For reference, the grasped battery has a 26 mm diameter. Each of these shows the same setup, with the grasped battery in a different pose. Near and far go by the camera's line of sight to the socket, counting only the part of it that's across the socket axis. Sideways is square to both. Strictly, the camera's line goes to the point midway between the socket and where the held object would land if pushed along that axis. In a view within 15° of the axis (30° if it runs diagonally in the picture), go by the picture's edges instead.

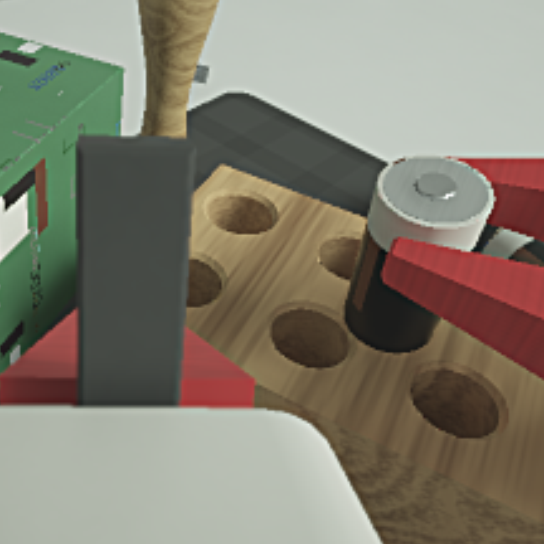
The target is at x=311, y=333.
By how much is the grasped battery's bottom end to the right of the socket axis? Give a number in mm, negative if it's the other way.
+19.2
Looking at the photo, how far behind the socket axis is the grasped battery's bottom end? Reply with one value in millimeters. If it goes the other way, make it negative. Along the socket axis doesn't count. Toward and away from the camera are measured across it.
-4.6

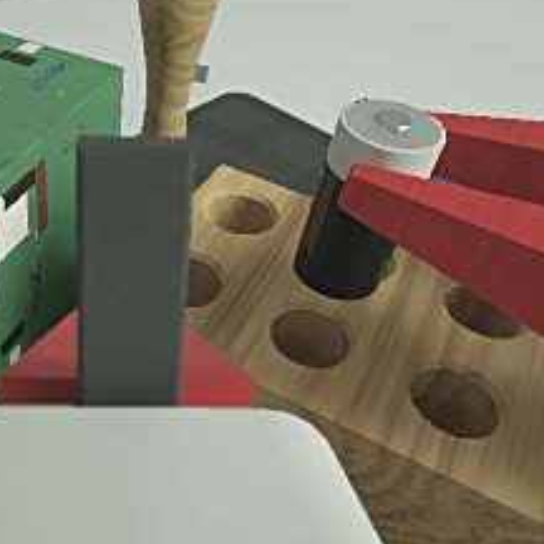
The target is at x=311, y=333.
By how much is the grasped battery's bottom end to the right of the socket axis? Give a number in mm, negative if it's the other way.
0.0
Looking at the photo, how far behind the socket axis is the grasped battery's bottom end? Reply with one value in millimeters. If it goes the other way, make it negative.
0.0

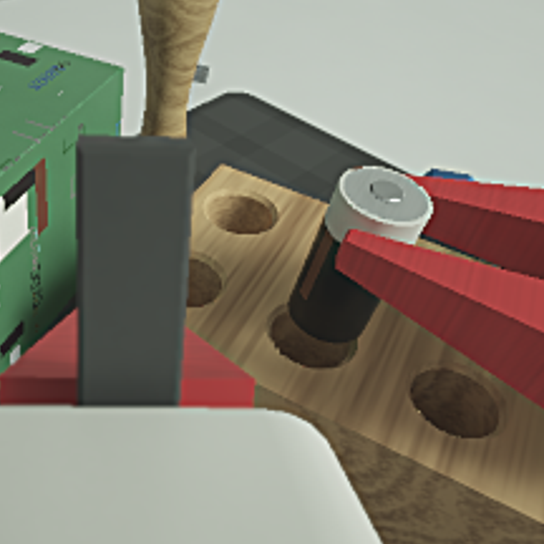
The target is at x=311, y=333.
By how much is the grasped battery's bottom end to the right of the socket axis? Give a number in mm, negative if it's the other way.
+2.0
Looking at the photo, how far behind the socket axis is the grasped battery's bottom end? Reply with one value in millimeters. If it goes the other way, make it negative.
+5.1
